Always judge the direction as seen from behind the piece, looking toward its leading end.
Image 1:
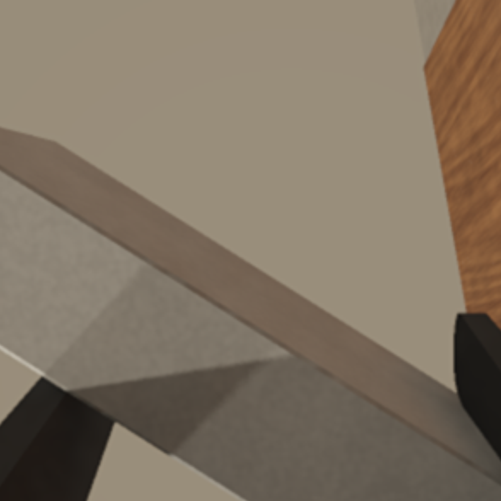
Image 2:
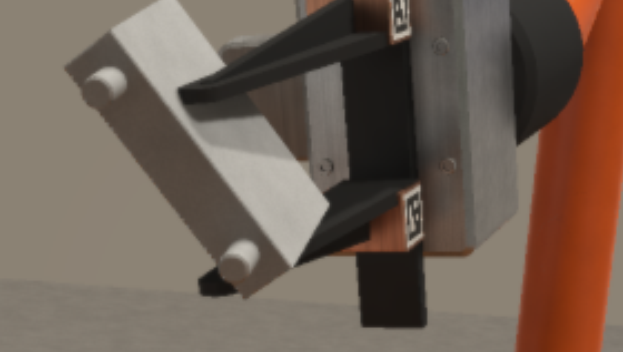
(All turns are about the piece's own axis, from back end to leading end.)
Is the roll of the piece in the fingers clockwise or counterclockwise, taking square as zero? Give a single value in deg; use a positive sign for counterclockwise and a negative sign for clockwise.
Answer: -31.9
